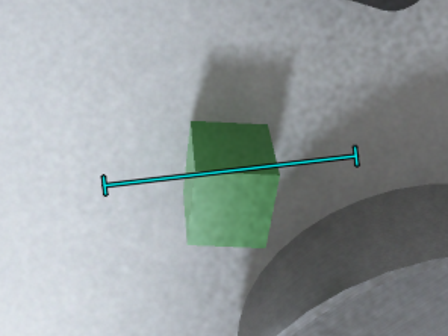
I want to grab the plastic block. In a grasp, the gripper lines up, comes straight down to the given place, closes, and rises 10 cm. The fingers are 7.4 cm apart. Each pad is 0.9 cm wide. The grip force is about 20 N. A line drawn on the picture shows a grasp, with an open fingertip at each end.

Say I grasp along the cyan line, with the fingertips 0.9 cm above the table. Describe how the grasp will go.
It's held firmly, and lifts cleanly.
